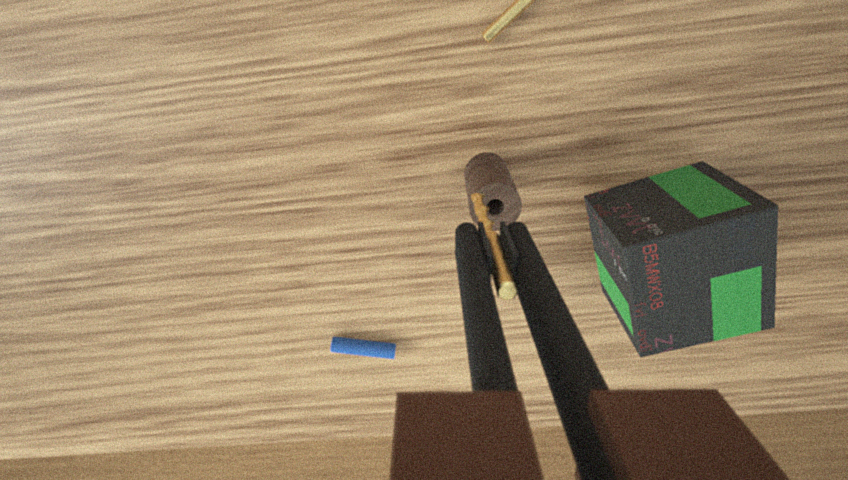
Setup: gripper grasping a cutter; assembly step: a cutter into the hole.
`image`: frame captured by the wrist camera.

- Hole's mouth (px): [495, 207]
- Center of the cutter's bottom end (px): [477, 195]
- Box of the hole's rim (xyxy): [486, 199, 504, 215]
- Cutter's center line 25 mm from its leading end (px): [487, 226]
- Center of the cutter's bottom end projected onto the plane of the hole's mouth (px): [477, 192]
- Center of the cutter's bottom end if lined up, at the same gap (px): [496, 211]

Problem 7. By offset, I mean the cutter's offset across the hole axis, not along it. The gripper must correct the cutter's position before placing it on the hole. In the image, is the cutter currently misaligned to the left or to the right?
To the left

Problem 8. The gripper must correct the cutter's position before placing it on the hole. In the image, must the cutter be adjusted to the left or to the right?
To the right

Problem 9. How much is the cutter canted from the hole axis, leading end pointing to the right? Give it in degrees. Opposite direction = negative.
-2

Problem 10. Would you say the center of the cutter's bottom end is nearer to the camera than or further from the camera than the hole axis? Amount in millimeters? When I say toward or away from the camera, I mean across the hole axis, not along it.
7 mm nearer

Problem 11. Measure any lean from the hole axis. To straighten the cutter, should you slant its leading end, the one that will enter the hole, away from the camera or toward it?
toward

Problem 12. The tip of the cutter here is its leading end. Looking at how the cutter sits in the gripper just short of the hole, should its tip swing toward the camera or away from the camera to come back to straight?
Its tip should swing 2° toward the camera.
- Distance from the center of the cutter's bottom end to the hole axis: 9 mm
